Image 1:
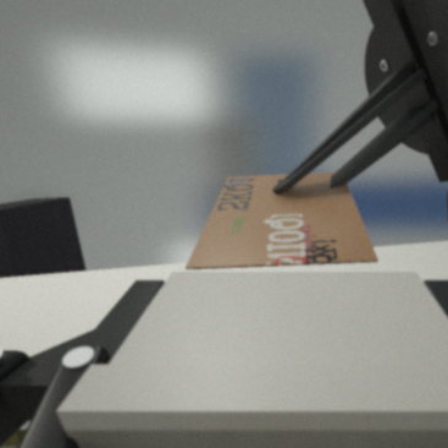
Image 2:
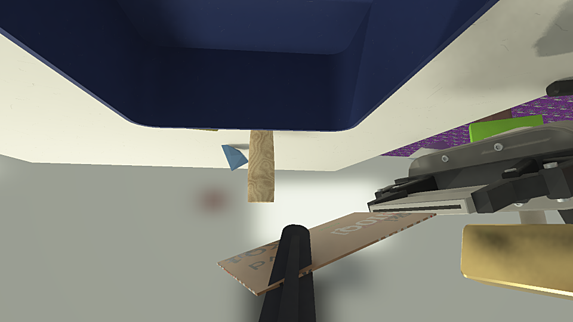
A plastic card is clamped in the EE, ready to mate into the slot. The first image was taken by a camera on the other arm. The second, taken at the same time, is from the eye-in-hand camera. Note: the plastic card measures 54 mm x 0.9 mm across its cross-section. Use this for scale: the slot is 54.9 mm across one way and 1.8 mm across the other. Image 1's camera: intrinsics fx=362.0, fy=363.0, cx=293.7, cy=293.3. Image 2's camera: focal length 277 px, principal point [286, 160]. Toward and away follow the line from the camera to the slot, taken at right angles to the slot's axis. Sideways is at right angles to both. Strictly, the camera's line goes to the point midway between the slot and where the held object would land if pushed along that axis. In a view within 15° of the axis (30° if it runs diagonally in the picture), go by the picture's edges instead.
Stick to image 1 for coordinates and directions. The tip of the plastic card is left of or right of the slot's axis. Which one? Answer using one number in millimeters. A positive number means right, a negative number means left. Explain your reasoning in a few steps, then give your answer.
Tip at [281, 265], slot at [294, 283]
Gap along the axis ≈ 11.4 mm
Pushed straight in, it lands at [279, 284]
Its miss has a component of 14.2 px left
Scale that way ≈ 3.98 px/mm
Offset = 14.2 / 3.98 = 3.6 mm
Answer: -3.6

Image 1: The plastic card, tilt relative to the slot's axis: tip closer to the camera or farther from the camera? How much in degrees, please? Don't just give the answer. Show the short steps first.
Tip at [281, 265]
50 mm back along its center line: [284, 202]
If it were straight, that would be at [285, 213]
The difference has a component of 11.8 px closer to the camera
At about 2.5 px/mm, that's 11.8 / 2.5 = 4.7 mm
Its rear end leans asin(4.7 / 50) = 5° that way, so its tip points farther from the camera
Answer: 5° farther

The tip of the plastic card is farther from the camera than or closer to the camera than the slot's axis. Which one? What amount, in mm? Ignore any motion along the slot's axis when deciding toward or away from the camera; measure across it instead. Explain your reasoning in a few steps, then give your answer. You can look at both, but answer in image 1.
Image 1: tip at [281, 265], slot at [294, 283]
Image 2: tip at [389, 213], slot at [409, 209]
Let g be the gap along the axis, d the offset away from image 1's camera, and s the offset to the right in image 1
s ≈ -3.6 mm
In image 1 it looks 5.1 mm out along the axis: 0.46 g - 0.89 d - 0.04 s = 5.1
In image 2 it looks 10.2 mm out along the axis: 0.66 g - 0.09 d - 0.75 s = 10.2
Solving: g = 11.4 mm, d = 0.3 mm
Answer: 0.3 mm farther

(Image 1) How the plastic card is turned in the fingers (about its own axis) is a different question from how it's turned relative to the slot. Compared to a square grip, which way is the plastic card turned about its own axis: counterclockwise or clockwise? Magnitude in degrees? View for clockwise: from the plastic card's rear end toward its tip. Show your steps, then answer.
Across its tip, its midline runs from [190, 268] to [373, 261]
Square in the fingers, that would run from [210, 305] to [363, 218]
So it's rolled about 30° counterclockwise
Answer: 30° counterclockwise

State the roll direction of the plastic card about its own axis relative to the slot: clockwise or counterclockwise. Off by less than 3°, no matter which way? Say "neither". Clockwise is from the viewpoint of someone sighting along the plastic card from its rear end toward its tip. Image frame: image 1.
neither

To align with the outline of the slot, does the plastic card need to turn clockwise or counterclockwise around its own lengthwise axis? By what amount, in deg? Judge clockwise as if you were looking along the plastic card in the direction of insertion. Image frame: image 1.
2° counterclockwise

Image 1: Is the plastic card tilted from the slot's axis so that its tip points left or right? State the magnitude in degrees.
1° right

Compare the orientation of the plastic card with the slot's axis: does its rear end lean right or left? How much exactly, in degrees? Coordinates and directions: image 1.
1° left
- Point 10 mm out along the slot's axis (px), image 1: [294, 267]
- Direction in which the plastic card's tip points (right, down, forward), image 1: [0.01, 0.56, -0.83]
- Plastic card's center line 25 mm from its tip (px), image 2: [353, 227]
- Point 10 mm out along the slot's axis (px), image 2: [396, 212]
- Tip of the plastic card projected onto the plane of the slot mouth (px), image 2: [404, 209]

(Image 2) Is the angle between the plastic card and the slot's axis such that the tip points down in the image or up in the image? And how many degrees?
5° up
